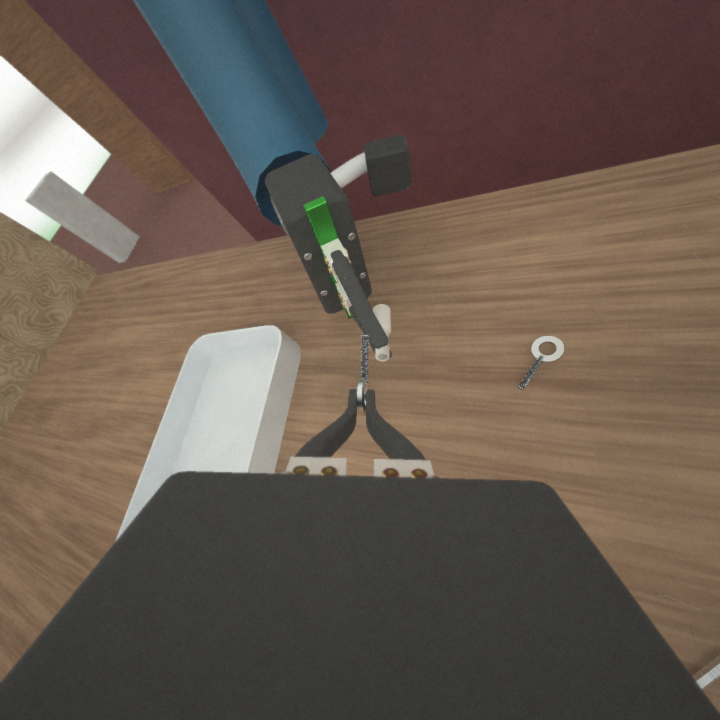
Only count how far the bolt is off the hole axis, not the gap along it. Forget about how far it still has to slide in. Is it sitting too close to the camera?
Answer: Yes
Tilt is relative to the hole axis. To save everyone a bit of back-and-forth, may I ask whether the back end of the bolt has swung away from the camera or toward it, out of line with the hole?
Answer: Away
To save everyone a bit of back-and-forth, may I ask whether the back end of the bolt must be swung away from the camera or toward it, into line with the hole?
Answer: Toward
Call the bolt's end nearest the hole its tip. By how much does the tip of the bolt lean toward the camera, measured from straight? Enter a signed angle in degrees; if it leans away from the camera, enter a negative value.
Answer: 24°
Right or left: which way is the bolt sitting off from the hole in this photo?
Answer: left
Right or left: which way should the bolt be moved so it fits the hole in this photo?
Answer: right
